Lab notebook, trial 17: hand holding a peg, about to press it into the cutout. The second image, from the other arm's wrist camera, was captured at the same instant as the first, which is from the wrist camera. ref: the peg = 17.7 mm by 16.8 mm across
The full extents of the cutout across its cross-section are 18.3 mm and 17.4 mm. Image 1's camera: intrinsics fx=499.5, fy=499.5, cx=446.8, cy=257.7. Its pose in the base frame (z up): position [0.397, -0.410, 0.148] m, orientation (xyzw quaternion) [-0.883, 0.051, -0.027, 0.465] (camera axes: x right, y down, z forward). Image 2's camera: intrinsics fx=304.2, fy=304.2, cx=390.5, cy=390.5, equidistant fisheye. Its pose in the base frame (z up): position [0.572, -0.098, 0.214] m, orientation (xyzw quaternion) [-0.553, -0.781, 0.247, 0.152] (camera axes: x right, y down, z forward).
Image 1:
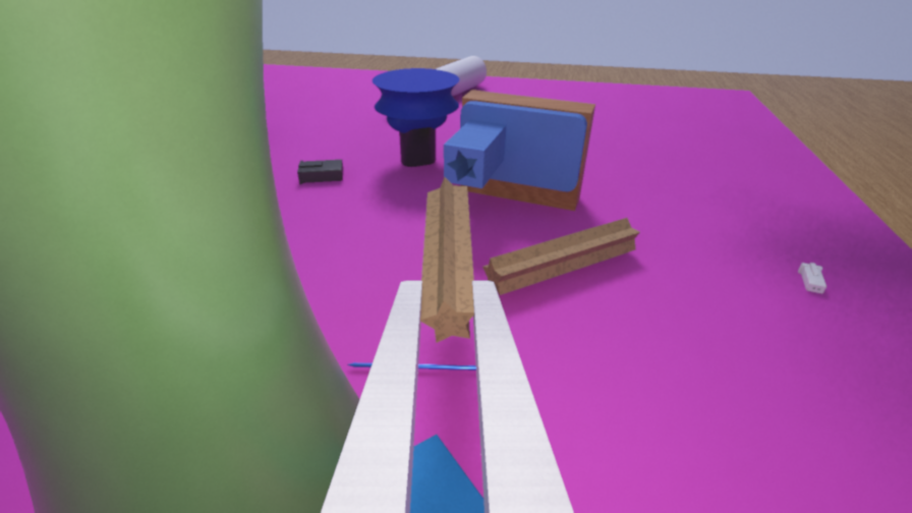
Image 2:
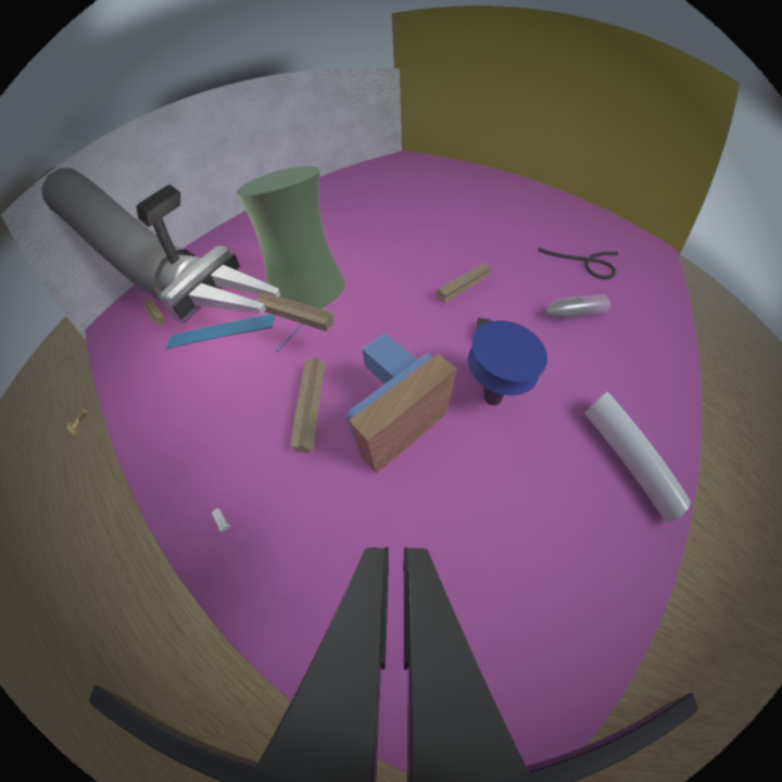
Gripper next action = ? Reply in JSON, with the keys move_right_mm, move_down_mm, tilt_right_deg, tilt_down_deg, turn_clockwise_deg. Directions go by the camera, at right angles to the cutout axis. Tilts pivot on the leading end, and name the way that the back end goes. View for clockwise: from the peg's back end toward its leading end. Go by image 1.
{"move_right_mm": -9.8, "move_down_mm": 6.8, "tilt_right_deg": -22, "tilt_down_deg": 0, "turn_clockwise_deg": -8}

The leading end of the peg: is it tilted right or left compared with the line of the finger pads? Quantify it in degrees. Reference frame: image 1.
0 degrees

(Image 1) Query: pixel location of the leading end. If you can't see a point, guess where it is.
(448, 195)

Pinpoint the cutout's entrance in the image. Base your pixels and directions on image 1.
(463, 166)

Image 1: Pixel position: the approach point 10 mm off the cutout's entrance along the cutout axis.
(456, 174)

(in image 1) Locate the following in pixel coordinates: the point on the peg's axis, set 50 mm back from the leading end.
(448, 260)

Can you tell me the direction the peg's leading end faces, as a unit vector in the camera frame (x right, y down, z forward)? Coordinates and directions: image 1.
[0.00, -0.57, 0.82]

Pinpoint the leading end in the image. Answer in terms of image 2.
(329, 321)

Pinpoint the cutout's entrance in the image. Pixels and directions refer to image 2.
(374, 350)

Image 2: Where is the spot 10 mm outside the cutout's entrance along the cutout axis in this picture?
(366, 343)

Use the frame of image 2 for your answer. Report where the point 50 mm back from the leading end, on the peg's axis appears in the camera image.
(285, 307)

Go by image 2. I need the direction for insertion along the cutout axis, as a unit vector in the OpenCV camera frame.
[0.66, 0.61, -0.43]

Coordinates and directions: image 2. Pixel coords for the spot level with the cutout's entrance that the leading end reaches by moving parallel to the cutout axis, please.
(363, 350)

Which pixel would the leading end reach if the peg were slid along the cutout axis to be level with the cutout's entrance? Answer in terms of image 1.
(481, 157)

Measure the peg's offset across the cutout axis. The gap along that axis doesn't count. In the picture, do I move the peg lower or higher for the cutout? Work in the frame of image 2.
Move it higher in the picture.

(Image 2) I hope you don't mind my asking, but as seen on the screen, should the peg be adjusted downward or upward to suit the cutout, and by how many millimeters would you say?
Upward, 6 mm
